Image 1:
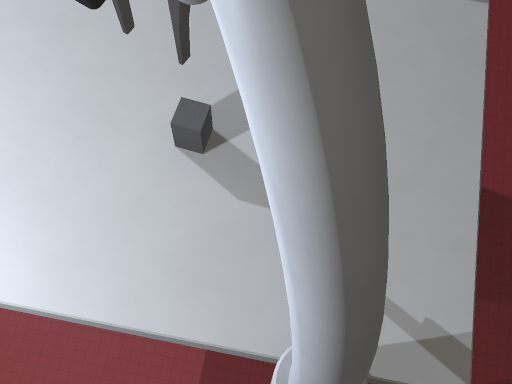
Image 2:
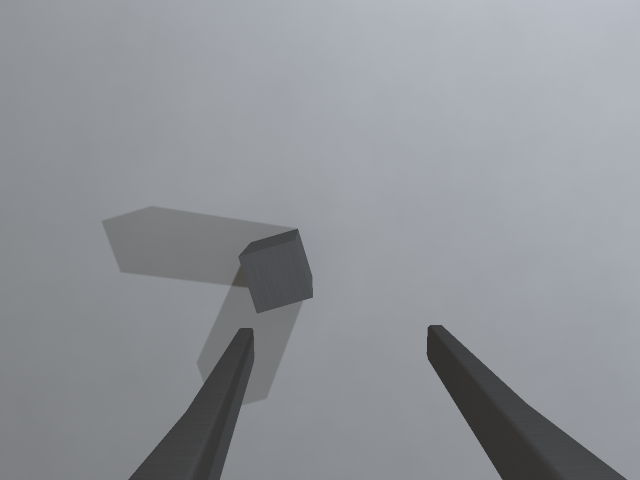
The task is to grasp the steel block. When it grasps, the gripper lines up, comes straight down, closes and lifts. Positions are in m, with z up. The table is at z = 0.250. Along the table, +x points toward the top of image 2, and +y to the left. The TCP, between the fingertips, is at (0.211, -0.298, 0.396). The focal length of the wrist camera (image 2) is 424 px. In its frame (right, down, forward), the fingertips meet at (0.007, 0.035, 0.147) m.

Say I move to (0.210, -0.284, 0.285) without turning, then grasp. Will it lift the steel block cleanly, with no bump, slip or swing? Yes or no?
No

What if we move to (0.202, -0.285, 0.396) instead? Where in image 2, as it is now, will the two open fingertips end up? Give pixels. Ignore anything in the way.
(217, 368) and (389, 365)

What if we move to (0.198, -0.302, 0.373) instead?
(273, 352) and (420, 349)

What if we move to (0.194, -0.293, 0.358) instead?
(255, 346) and (391, 344)

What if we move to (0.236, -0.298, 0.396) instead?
(252, 274) and (429, 272)

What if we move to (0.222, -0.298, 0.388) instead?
(256, 306) and (421, 303)

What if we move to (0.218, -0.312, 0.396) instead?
(295, 324) and (469, 321)

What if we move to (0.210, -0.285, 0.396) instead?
(216, 348) and (390, 345)
